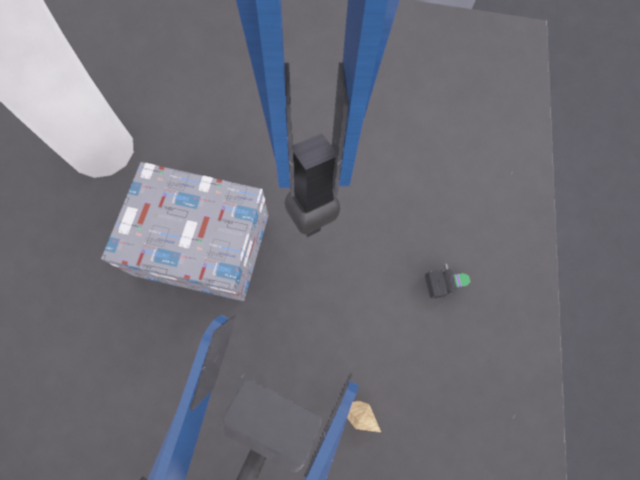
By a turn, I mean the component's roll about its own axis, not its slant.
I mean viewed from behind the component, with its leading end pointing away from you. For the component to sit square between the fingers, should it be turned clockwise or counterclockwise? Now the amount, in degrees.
27° clockwise

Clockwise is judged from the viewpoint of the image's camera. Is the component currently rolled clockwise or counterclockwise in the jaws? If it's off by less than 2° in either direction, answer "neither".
Counterclockwise

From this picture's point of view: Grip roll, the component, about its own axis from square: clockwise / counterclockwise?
Counterclockwise
